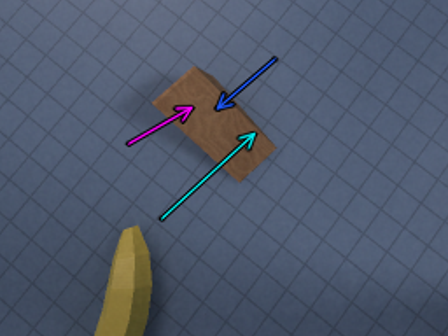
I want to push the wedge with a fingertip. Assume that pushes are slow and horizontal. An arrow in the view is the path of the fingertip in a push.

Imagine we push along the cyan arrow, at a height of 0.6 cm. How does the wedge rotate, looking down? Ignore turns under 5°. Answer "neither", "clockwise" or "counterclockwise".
counterclockwise
